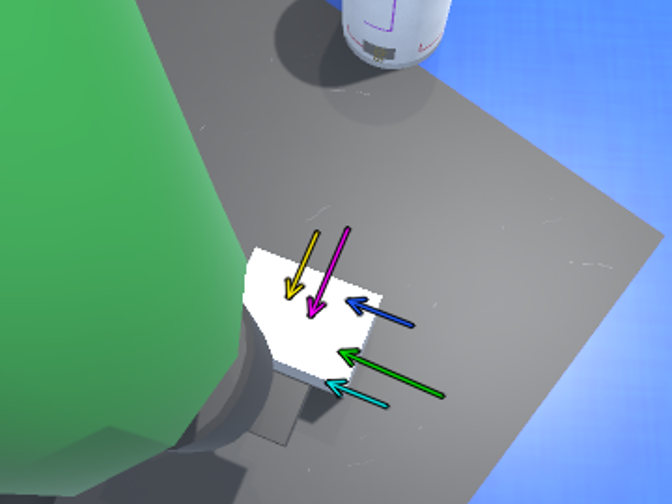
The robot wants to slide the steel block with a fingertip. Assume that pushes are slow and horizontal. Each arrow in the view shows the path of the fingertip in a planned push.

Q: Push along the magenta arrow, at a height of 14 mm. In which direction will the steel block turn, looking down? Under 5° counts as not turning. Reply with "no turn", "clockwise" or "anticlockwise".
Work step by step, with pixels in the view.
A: The push goes from (347, 228) to (310, 315).
In the view, it goes mostly down.
The center of mass is at (302, 327). Projected to the push's height, it's at (303, 331).
The push's line passes through the center of mass.
Pushing down, through the center of mass, slides it with almost no turn.
Answer: no turn
